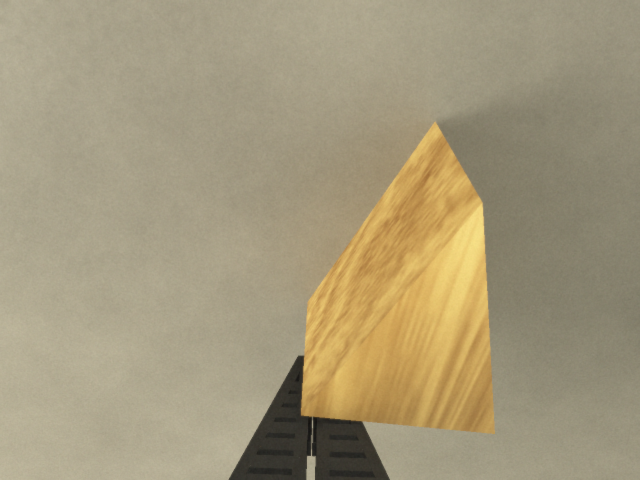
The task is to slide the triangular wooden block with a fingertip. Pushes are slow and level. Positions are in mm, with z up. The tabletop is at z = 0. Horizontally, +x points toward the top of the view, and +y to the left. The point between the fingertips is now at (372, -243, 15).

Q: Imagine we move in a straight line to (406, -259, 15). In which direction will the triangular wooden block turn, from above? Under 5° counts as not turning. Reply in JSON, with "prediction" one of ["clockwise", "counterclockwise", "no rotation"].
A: {"prediction": "clockwise"}

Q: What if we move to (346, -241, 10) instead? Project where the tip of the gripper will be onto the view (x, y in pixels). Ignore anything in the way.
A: (311, 404)

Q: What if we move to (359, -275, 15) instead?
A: (415, 391)
